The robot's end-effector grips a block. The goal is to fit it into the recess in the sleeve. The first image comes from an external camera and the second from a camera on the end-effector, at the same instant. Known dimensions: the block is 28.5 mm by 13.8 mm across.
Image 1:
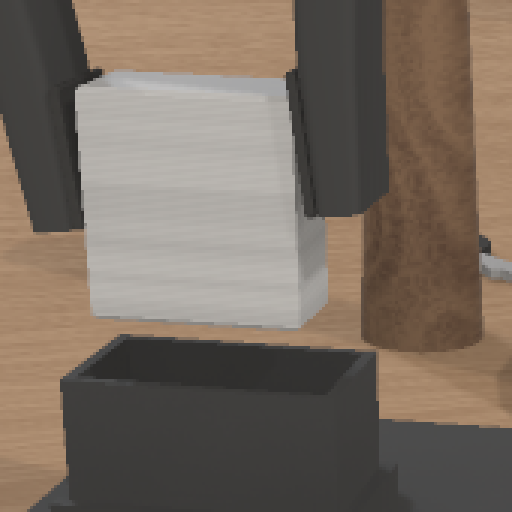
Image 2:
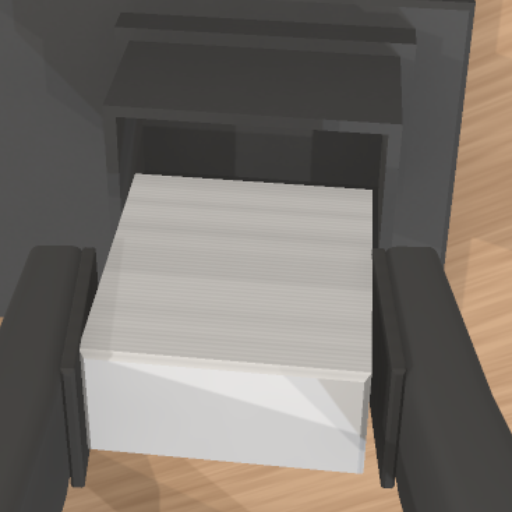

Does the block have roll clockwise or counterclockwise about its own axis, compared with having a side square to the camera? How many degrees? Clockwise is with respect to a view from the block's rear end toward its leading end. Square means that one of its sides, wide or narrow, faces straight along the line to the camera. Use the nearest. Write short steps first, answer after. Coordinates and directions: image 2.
Across its leading end, its midline runs from (143, 216) to (363, 232)
Square to the camera, that would run from (143, 206) to (362, 242)
So it's rolled about 6° counterclockwise
Final answer: counterclockwise, 6°
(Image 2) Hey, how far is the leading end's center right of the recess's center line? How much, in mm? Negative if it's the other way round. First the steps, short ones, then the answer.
Leading end at (252, 224), recess at (249, 189)
Gap along the axis ≈ 7.3 mm
Pushed straight in, it lands at (258, 189)
Its miss has a component of 8.4 px right
Scale that way ≈ 7.79 px/mm
Offset = 8.4 / 7.79 = 1.1 mm
Final answer: 1.1
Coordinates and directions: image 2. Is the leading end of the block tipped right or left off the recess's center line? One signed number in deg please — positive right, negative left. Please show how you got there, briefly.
Leading end at (252, 224)
30 mm back along its center line: (223, 412)
If it were straight, that would be at (222, 412)
The difference has a component of 0.7 px right
At about 10.1 px/mm, that's 0.7 / 10.1 = 0.1 mm
Its rear end leans asin(0.1 / 30) = 0° that way
Final answer: 0
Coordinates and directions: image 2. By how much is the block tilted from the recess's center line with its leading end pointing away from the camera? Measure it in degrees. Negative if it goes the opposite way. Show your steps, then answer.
If it were straight, the block would be seen about 38° from end-on
It's seen about 38° from end-on
Its rear end leans 38 - 38 = 0°
Final answer: 0
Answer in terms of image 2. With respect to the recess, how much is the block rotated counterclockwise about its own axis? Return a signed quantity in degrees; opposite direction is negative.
0
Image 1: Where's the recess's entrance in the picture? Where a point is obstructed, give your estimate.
(223, 365)
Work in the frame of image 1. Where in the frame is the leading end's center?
(212, 313)
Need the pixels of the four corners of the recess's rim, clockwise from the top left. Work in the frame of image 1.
(76, 377), (127, 338), (363, 354), (325, 394)
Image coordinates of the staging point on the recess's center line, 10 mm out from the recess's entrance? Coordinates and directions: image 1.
(219, 293)
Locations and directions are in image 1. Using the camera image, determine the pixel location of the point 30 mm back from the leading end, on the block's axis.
(199, 87)
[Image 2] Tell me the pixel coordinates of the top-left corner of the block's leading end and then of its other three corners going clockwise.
(141, 175), (366, 190), (360, 272), (145, 256)
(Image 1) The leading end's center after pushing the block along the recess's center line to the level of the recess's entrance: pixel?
(215, 365)
